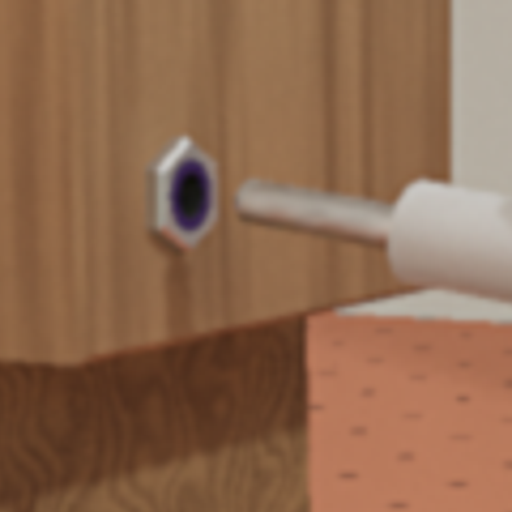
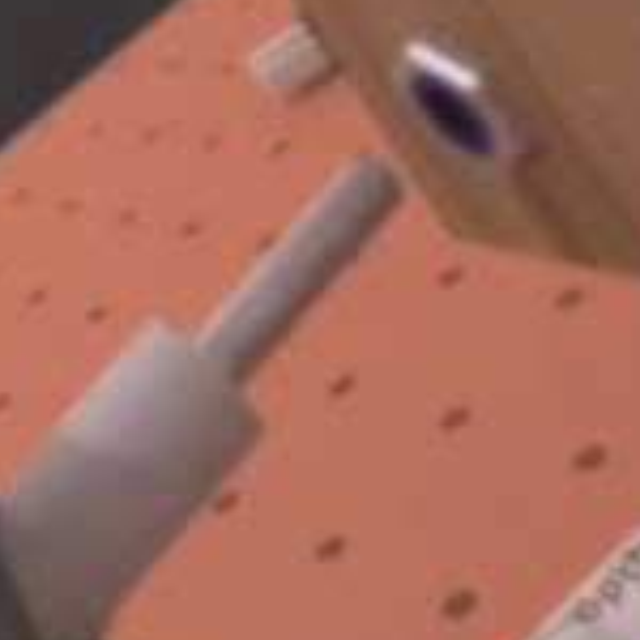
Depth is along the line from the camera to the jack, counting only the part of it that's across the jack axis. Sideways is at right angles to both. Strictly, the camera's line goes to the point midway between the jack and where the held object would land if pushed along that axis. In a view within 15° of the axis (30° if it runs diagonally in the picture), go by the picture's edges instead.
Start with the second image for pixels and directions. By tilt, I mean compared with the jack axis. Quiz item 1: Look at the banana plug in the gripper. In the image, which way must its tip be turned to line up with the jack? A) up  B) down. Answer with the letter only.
B
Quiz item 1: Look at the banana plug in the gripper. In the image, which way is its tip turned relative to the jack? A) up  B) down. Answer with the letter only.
A
